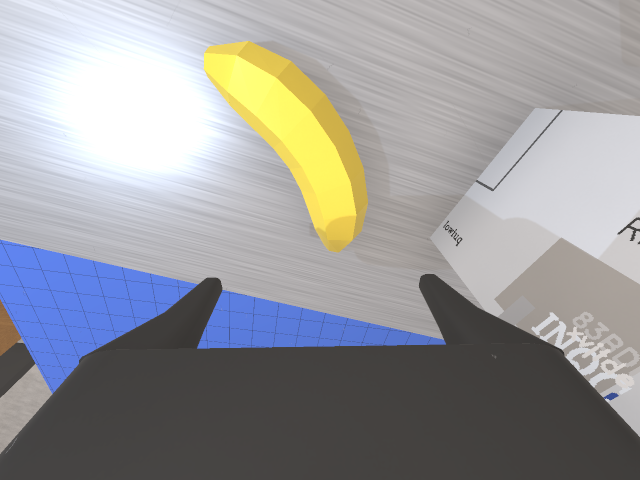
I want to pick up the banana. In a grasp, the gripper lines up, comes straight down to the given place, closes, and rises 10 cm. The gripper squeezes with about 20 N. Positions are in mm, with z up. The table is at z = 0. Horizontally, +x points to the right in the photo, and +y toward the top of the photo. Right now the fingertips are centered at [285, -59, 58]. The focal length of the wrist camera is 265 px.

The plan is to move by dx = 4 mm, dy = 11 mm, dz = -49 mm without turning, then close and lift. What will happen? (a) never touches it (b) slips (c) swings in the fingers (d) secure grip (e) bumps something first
d
